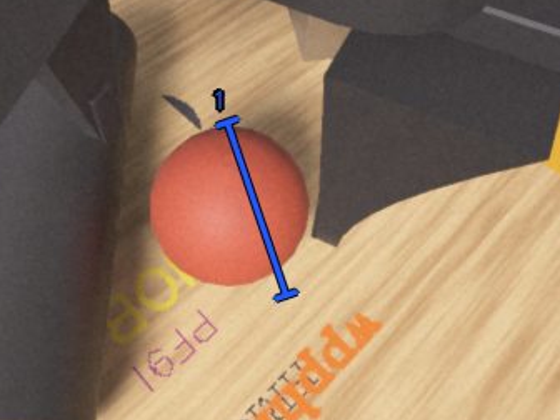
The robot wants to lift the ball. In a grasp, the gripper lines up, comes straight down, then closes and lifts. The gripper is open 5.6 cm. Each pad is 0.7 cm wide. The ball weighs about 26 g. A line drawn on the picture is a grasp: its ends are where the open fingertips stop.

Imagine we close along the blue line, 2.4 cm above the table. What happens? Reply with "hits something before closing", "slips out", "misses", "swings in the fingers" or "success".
success
